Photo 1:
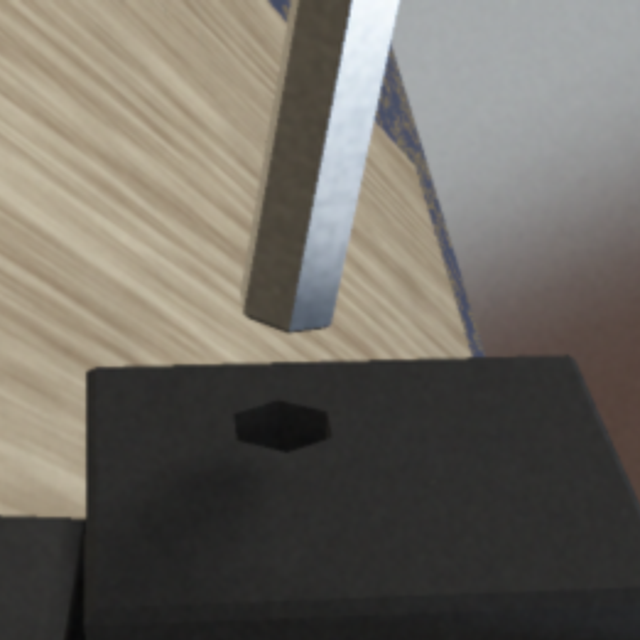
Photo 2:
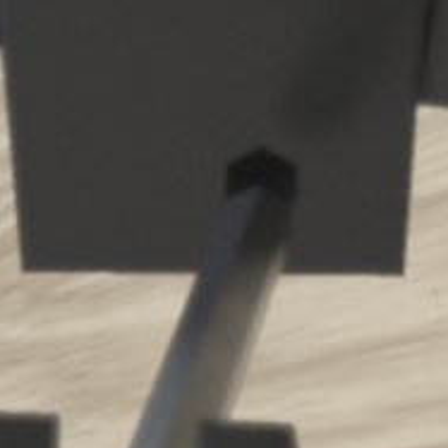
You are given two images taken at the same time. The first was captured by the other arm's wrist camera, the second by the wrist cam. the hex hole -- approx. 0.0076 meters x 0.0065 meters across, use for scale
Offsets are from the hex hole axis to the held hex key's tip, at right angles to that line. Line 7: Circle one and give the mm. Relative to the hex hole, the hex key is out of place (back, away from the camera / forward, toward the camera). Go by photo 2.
Forward, toward the camera, 2.4 mm
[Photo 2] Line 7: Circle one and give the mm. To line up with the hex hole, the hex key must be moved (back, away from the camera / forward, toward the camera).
Back, away from the camera, 2.4 mm
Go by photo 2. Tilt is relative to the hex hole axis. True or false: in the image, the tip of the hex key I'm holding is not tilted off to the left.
True
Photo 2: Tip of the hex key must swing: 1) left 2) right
1
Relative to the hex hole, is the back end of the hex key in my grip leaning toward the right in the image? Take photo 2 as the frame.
No
